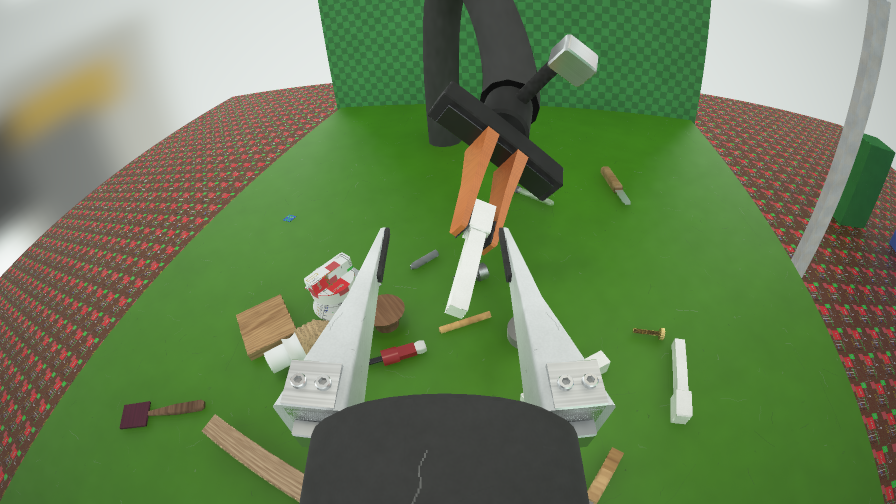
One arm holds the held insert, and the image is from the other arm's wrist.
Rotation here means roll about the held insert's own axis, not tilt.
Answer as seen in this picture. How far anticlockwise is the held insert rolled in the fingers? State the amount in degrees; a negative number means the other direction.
17

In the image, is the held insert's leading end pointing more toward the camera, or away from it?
toward

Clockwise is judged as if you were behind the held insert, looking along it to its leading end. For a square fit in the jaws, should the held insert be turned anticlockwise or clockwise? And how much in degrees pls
anticlockwise, 17 degrees
